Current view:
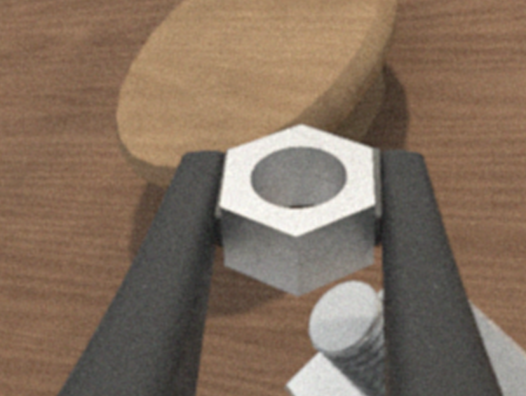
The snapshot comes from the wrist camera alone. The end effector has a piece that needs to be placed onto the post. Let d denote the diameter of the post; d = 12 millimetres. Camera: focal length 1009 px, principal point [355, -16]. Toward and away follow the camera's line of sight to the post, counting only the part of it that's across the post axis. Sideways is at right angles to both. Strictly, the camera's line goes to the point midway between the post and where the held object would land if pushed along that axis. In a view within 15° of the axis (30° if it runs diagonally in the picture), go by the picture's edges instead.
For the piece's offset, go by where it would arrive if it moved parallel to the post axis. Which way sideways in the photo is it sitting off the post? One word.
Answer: right

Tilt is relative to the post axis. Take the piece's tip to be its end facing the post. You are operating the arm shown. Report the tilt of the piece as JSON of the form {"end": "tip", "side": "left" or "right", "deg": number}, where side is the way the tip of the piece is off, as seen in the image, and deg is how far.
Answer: {"end": "tip", "side": "left", "deg": 28}
